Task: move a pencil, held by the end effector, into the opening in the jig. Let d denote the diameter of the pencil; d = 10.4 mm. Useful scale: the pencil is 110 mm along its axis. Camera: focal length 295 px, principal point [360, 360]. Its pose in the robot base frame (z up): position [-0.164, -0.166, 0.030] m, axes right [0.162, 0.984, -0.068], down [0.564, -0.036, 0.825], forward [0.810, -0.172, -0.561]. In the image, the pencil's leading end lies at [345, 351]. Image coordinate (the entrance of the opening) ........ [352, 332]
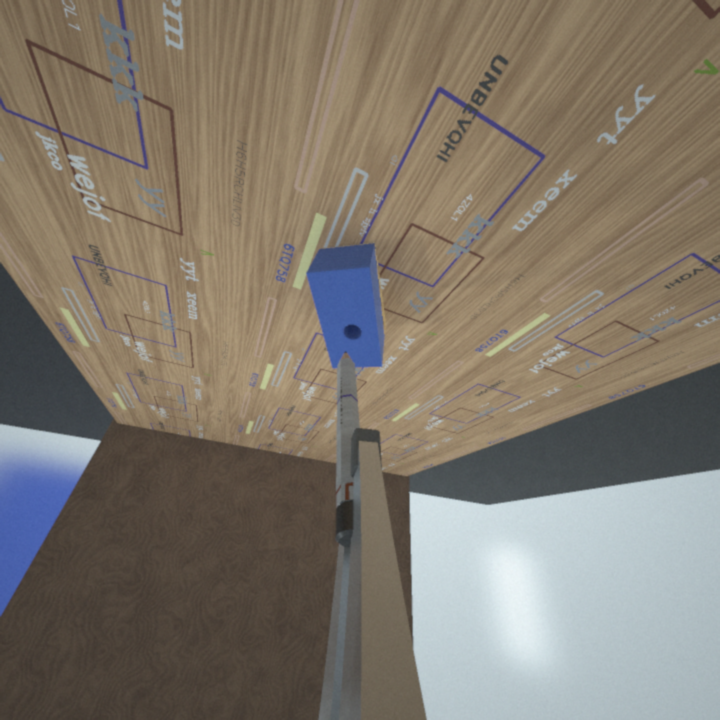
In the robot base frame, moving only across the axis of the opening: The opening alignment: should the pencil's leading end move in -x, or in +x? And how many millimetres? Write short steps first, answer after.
Move right ≈ 1.7 mm, along [0.32, 0.95, 0.08]
Move away from the camera ≈ 3.7 mm, along [0.92, -0.33, 0.23]
x: 1.7 × 0.32 + 3.7 × 0.92 = 3.9 mm
Answer: +x, 3.9 mm
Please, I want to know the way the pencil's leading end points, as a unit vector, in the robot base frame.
[0.34, -0.18, -0.92]
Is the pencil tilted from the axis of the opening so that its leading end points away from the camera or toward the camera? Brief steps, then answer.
Leading end at [345, 351]
50 mm back along its center line: [347, 408]
If it were straight, that would be at [331, 416]
The difference has a component of 10.1 px toward the camera
At about 1.26 px/mm, that's 10.1 / 1.26 = 8.0 mm
Its tail end leans asin(8.0 / 50) = 9° that way, so its leading end points away from the camera
Answer: Away
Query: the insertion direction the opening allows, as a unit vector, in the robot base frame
[0.24, 0.00, -0.97]
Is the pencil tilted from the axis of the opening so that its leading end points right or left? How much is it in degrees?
Left, 8 degrees
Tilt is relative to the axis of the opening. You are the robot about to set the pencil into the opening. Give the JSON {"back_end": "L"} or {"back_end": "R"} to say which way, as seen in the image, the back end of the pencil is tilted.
{"back_end": "R"}
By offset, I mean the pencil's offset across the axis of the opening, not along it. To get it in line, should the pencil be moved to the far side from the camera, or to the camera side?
To the far side from the camera, 3.7 mm.
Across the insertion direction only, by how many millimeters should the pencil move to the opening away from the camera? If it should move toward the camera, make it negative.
+3.7 mm
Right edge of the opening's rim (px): [361, 334]
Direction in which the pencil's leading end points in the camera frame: [-0.06, -0.56, 0.83]
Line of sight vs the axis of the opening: 37 degrees
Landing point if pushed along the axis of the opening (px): [350, 328]
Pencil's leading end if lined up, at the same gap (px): [347, 356]
